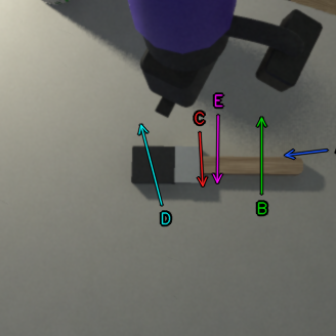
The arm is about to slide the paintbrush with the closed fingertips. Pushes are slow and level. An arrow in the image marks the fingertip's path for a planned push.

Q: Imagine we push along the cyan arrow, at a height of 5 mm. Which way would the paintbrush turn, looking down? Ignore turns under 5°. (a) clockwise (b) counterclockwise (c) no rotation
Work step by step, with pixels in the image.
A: The push goes from (161, 204) to (141, 125).
In the image, it goes mostly up.
The center of mass is at (203, 165).
The push's line passes left of the center of mass.
Pushing up, left of the center of mass, turns it clockwise.
Answer: a
